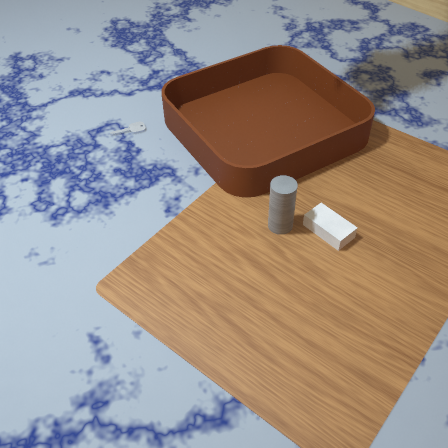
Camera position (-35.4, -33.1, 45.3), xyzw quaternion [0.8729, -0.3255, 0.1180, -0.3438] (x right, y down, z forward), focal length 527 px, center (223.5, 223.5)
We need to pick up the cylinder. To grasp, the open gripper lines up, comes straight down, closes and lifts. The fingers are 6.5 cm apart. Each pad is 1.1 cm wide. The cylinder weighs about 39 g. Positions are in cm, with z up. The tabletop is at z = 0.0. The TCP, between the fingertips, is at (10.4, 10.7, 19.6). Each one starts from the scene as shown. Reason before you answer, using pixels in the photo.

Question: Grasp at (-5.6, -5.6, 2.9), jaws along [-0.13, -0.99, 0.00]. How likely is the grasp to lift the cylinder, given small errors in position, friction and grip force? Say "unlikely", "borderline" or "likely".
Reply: Open fingertips: (256, 198) and (291, 233)
Their height above the table: 2.9 cm
Way in: clear.
The fingers overlap it by 3.6 cm from their tips.
They meet a corner or a slope.
That's too steep for friction to hold.
Answer: unlikely

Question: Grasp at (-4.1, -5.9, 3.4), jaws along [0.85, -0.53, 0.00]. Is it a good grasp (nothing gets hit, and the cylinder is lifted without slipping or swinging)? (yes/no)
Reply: Open fingertips: (256, 210) and (313, 203)
Their height above the table: 3.4 cm
Way in: clear.
The fingers overlap it by 3.1 cm from their tips.
Width at the pads: 2.8 cm
Once gripped, the pads press on it head-on.
Weight: about 39 g
Center of mass: (282, 205), 0.5 cm horizontally from the middle of where it's gripped
The pads can hold that.
Answer: yes

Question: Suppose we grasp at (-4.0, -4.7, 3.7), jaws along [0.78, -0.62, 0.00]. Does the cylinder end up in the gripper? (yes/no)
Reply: Open fingertips: (249, 200) and (307, 198)
Their height above the table: 3.7 cm
Way in: clear.
The fingers overlap it by 2.8 cm from their tips.
Width at the pads: 2.8 cm
Once gripped, the pads press on it about 5° from head-on.
Weight: about 39 g
Center of mass: (282, 205), 0.6 cm horizontally from the middle of where it's gripped
The pads can hold that.
Answer: yes

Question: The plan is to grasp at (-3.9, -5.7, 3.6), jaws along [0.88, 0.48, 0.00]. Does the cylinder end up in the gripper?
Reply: Open fingertips: (277, 225) and (293, 186)
Their height above the table: 3.6 cm
Way in: clear.
The fingers overlap it by 2.9 cm from their tips.
Width at the pads: 2.8 cm
Once gripped, the pads press on it head-on.
Weight: about 39 g
Center of mass: (282, 205), 0.4 cm horizontally from the middle of where it's gripped
The pads can hold that.
Answer: Yes

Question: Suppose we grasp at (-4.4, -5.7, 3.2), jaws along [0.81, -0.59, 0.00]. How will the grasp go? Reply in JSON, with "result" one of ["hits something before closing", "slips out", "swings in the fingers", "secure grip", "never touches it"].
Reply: Open fingertips: (253, 210) and (311, 206)
Their height above the table: 3.2 cm
Way in: clear.
The fingers overlap it by 3.2 cm from their tips.
Width at the pads: 2.8 cm
Once gripped, the pads press on it head-on.
Weight: about 39 g
Center of mass: (282, 205), 0.4 cm horizontally from the middle of where it's gripped
The pads can hold that.
Answer: {"result": "secure grip"}

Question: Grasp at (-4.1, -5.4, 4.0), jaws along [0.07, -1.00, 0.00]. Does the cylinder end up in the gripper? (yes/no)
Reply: Open fingertips: (261, 187) and (305, 216)
Their height above the table: 4.0 cm
Way in: clear.
The fingers overlap it by 2.5 cm from their tips.
Width at the pads: 2.8 cm
Once gripped, the pads press on it head-on.
Weight: about 39 g
Center of mass: (282, 205), 0.0 cm horizontally from the middle of where it's gripped
The pads can hold that.
Answer: yes

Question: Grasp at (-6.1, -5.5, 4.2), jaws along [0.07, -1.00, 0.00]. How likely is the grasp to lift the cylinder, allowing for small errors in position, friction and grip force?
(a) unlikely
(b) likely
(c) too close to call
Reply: Open fingertips: (248, 194) and (293, 224)
Their height above the table: 4.2 cm
Way in: clear.
The fingers overlap it by 2.3 cm from their tips.
They meet a corner or a slope.
That's too steep for friction to hold.
Answer: a

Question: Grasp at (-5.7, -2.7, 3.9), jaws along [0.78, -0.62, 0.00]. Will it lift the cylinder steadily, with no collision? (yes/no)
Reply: Open fingertips: (226, 197) and (284, 194)
Their height above the table: 3.9 cm
Way in: a finger hits the cylinder at (285, 175).
Answer: no
